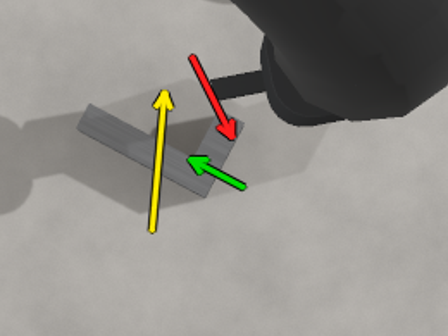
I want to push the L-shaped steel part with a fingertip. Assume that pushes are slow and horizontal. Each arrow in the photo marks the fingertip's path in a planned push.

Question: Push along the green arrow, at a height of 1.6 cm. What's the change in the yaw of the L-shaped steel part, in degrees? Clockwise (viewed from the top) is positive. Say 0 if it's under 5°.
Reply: 0
